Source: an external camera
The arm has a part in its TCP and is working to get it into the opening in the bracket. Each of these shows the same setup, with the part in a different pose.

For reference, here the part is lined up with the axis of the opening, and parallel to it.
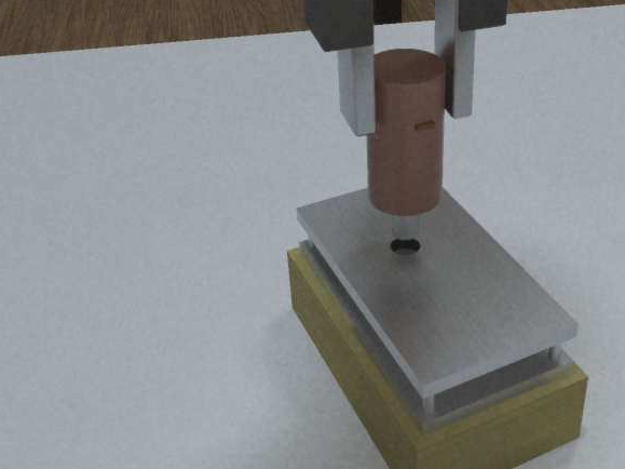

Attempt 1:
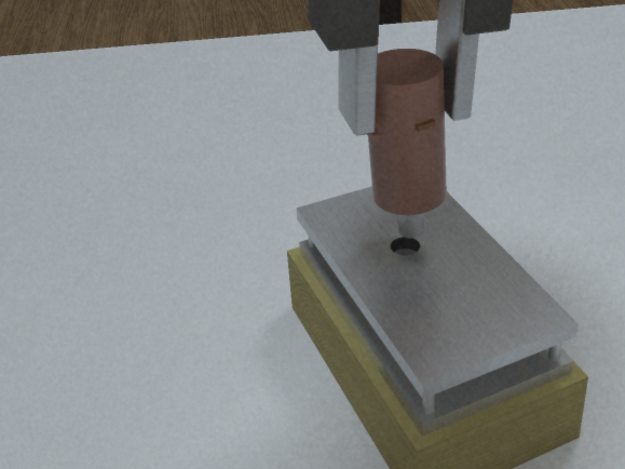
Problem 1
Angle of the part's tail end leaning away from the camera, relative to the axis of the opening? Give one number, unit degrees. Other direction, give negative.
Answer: -0.7
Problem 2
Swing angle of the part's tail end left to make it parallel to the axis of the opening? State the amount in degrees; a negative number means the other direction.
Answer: -2.7
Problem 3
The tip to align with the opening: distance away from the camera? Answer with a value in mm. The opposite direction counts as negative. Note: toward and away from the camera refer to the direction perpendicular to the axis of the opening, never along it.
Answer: -2.0

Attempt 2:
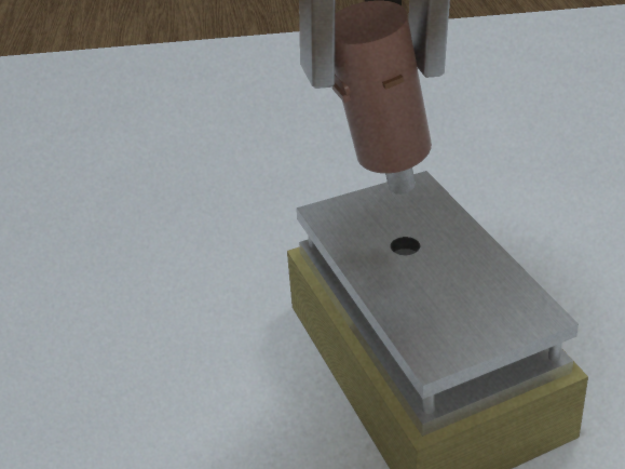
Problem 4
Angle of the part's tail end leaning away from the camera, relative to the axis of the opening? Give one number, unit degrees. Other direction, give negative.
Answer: -5.9
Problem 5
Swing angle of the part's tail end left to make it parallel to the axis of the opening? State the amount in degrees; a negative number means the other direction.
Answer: -9.6
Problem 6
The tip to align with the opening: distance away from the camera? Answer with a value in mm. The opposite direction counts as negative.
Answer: -4.4
